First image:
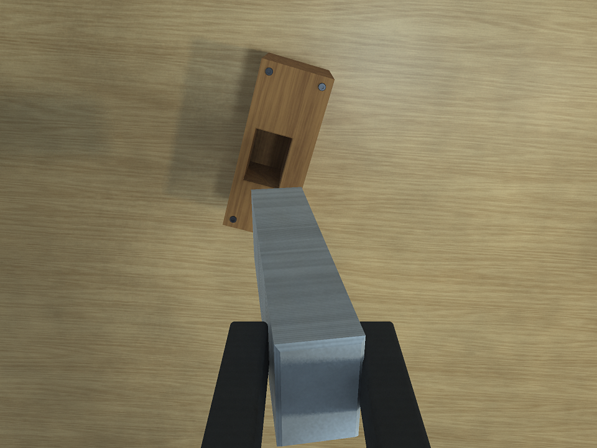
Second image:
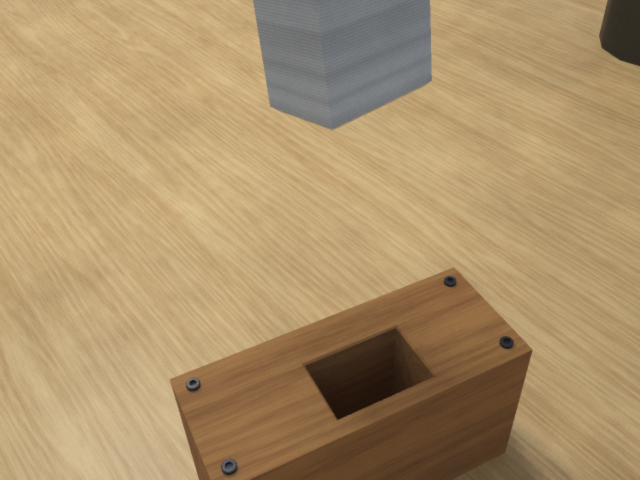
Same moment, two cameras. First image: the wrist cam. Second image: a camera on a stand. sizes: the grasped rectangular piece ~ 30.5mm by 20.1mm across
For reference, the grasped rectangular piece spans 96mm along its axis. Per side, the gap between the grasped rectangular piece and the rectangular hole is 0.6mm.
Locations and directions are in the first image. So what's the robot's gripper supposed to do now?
Swing the grasped rectangular piece's rear end 9 degrees left, pivoting on its leading end. Turn it 16 degrees clockwise, as seen from its rear end. Move the grasped rectangular piece 10 mm left and 1 mm to the near side. Then guide it straight in.
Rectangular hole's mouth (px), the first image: (267, 159)
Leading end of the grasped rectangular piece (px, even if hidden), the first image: (276, 221)
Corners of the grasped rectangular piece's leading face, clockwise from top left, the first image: (254, 191), (298, 188), (298, 250), (256, 253)
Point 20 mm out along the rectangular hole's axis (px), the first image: (264, 169)
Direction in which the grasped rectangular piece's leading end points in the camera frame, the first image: [-0.15, -0.41, 0.90]
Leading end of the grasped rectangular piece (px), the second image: (352, 98)
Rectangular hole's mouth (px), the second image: (368, 369)
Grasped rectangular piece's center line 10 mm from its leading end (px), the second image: (348, 54)
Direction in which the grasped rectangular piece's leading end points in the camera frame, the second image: [0.11, 0.83, 0.55]
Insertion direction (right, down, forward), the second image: [0.03, 0.75, 0.66]
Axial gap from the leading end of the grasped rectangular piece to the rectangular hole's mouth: 85 mm
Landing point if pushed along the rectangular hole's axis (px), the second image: (352, 345)
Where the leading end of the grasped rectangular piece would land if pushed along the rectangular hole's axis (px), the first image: (284, 164)

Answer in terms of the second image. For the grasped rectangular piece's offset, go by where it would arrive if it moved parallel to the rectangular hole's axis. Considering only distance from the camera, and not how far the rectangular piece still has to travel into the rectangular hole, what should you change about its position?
Move it closer to the camera

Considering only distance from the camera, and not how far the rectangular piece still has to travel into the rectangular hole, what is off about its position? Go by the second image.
It is too far from the camera
